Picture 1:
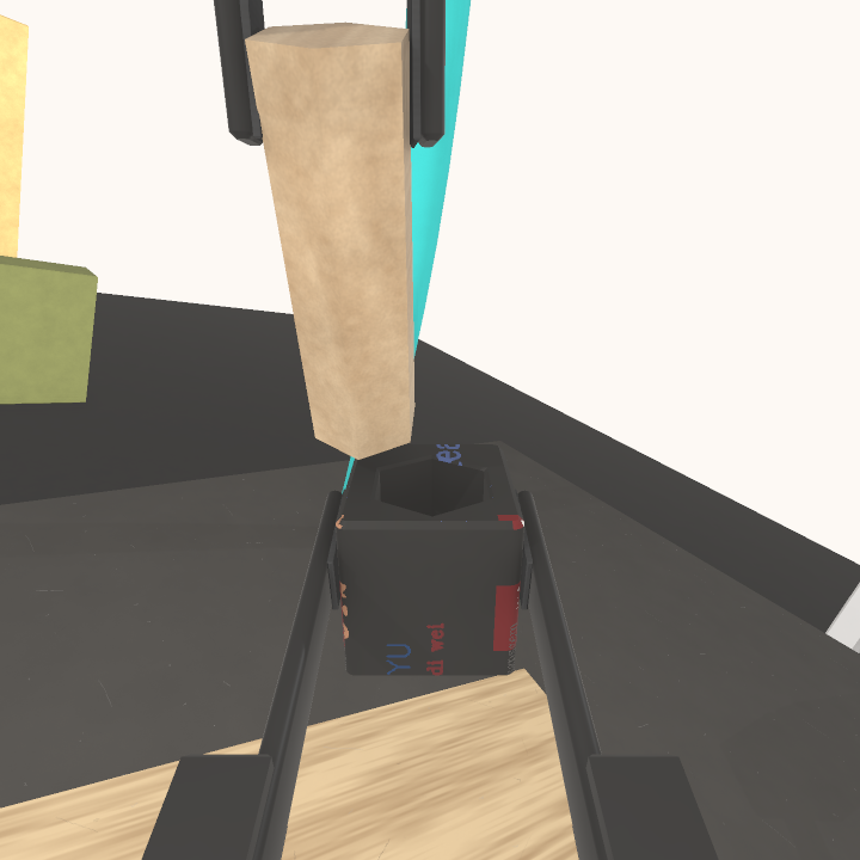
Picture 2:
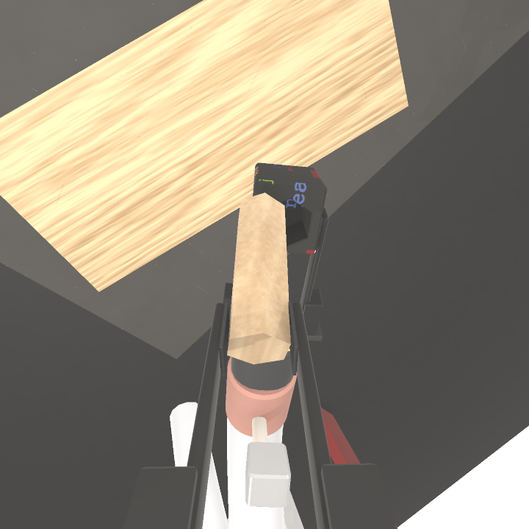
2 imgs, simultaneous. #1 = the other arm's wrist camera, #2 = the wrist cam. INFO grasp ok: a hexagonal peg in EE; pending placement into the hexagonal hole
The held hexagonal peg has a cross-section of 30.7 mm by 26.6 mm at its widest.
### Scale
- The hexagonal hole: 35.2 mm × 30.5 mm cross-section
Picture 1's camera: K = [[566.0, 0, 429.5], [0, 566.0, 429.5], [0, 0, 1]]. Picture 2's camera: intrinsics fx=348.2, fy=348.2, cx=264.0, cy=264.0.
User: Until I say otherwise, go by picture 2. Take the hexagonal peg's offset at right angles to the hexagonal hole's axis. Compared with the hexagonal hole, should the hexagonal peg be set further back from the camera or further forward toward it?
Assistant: Further back
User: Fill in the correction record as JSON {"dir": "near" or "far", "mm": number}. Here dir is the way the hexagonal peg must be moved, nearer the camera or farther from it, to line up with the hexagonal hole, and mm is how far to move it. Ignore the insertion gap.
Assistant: {"dir": "far", "mm": 16}
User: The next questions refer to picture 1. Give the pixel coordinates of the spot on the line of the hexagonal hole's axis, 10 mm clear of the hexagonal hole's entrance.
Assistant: (432, 449)
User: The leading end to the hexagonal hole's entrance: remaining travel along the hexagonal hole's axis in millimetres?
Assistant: 13 mm
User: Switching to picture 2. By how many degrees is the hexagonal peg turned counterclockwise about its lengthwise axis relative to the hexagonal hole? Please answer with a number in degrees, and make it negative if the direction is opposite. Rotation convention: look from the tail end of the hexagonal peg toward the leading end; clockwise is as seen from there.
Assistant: -3
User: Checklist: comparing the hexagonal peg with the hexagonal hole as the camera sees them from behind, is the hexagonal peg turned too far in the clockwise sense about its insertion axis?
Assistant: Yes
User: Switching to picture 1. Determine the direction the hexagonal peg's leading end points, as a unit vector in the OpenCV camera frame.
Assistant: [-0.01, 0.74, 0.67]
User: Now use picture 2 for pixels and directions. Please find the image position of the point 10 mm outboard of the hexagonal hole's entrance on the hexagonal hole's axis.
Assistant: (288, 230)
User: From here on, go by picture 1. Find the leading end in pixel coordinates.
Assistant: (366, 422)
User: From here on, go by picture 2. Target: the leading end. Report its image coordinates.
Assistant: (261, 212)
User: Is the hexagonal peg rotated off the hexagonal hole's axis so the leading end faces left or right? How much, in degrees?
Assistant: right, 4°
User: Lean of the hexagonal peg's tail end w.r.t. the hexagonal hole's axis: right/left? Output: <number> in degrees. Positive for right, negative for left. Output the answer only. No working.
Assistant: -4
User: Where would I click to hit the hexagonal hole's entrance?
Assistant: (287, 224)
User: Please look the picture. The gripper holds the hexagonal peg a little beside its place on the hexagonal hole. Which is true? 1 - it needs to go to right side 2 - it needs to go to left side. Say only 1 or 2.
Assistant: 1
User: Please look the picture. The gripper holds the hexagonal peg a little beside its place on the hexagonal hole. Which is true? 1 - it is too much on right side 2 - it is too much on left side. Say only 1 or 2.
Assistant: 2
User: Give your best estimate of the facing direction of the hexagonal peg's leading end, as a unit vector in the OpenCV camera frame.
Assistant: [0.01, -0.76, 0.65]
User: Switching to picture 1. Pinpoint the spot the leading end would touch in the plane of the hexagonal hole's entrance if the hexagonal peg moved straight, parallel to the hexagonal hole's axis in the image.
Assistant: (368, 464)
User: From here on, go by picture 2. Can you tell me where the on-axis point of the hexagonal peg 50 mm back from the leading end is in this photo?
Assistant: (259, 275)
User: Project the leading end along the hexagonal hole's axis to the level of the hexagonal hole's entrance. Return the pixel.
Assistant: (260, 205)
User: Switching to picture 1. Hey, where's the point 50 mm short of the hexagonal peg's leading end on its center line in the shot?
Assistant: (351, 257)
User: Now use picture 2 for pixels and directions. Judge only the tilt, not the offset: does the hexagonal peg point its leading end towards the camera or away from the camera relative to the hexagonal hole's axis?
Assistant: towards
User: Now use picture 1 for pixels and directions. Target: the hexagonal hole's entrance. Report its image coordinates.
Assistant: (432, 482)
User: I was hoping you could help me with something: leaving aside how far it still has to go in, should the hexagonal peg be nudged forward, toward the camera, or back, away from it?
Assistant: forward
